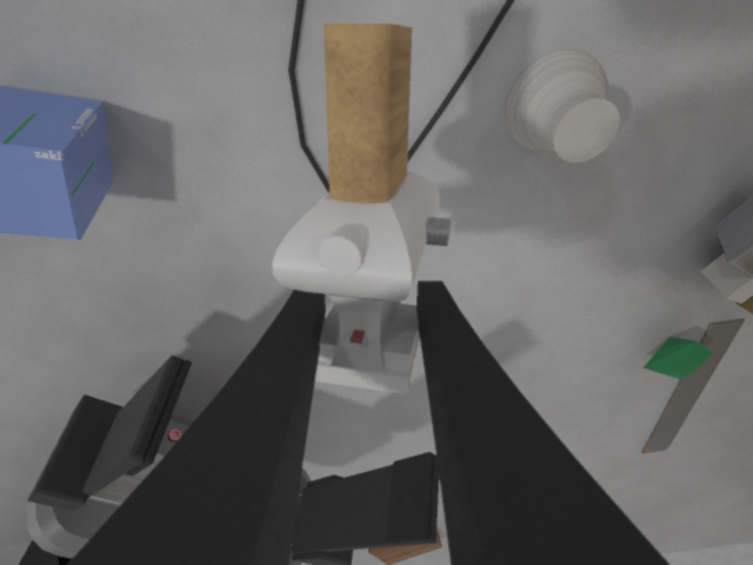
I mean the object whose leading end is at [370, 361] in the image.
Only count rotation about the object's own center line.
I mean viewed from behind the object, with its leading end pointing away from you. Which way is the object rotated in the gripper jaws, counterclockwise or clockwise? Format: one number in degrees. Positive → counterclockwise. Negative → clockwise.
-12

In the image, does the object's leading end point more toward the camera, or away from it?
Away
